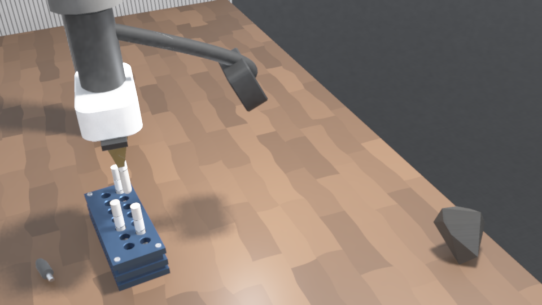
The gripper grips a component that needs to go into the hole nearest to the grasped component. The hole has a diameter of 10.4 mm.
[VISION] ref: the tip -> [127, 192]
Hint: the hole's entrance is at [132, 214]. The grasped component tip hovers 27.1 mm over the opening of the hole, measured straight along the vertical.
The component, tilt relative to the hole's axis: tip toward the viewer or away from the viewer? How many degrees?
Away, 0.3°
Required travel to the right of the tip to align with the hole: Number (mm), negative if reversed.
-0.5
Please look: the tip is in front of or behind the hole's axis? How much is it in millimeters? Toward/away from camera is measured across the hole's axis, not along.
In front, 0.4 mm
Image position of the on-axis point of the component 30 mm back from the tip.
[122, 168]
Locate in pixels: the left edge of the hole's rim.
[126, 215]
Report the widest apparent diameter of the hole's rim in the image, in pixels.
10 px
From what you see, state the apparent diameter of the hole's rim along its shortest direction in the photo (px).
6 px
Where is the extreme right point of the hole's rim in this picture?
[137, 213]
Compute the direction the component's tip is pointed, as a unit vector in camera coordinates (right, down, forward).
[0.06, 0.85, 0.53]
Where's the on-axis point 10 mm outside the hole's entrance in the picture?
[130, 206]
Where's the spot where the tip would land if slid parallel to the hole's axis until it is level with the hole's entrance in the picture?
[132, 214]
